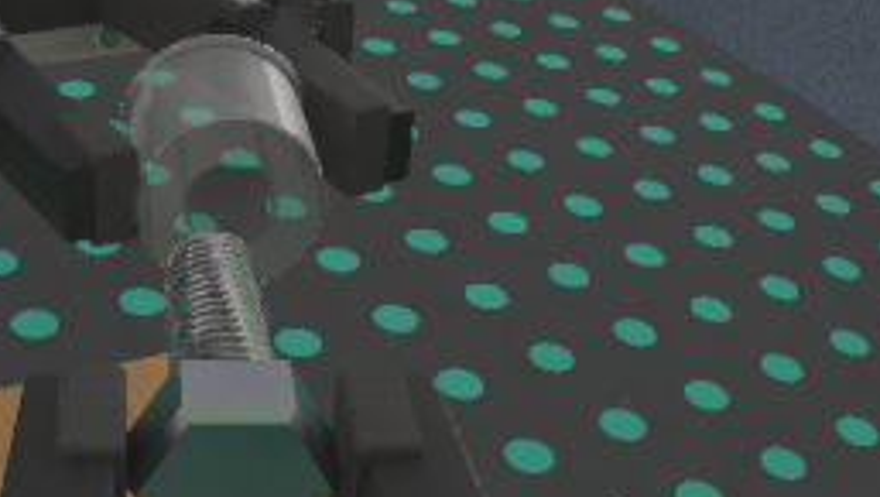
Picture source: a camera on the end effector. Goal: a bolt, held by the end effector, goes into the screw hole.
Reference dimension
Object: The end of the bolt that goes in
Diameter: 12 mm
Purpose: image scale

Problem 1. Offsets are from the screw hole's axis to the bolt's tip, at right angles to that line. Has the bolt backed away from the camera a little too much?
Yes
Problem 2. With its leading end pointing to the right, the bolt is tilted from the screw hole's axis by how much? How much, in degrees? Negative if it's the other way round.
1
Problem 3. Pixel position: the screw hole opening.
(231,206)
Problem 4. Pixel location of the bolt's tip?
(212,272)
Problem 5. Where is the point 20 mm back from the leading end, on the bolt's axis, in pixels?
(221,360)
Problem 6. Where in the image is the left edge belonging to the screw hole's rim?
(183,214)
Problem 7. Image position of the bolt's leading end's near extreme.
(204,231)
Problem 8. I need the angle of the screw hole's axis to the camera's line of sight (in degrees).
27
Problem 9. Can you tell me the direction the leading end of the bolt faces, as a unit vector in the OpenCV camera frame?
[-0.01, -0.43, 0.90]
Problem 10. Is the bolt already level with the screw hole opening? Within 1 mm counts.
no
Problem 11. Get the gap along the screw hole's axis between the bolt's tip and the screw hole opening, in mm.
12.4
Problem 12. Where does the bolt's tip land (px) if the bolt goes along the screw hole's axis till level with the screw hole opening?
(205,225)
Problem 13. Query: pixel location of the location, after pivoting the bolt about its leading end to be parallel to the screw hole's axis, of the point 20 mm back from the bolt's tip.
(225,360)
